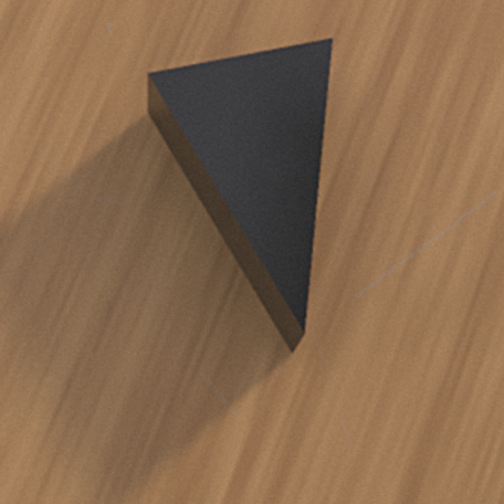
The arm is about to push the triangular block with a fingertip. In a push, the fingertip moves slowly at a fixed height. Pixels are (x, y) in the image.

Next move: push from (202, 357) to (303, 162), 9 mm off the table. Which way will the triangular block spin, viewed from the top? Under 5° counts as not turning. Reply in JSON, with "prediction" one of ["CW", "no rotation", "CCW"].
{"prediction": "CCW"}

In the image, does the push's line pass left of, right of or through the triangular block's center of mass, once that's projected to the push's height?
Right of it

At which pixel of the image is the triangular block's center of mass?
(256, 163)
